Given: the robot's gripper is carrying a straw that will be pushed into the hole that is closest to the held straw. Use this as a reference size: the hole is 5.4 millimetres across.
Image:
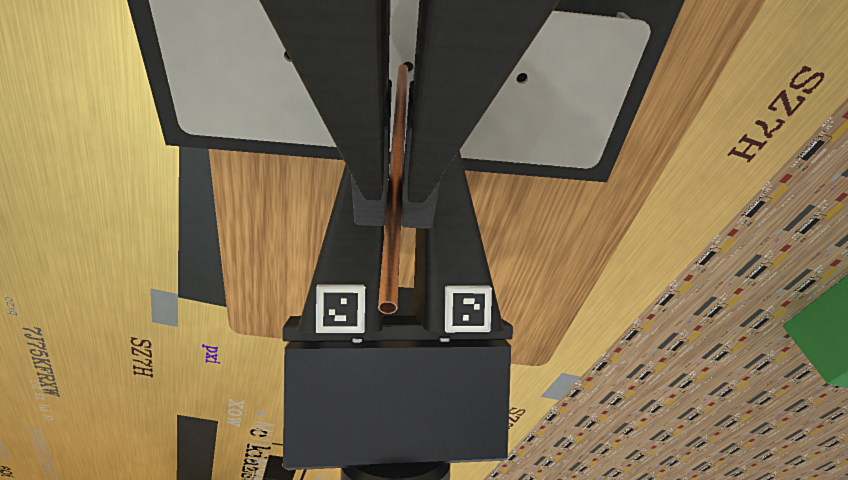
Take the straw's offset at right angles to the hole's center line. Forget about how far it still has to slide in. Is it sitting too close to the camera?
Yes
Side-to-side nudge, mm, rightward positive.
2.2 mm
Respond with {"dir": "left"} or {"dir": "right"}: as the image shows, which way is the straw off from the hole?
{"dir": "left"}
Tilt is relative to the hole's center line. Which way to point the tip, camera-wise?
Away from the camera.
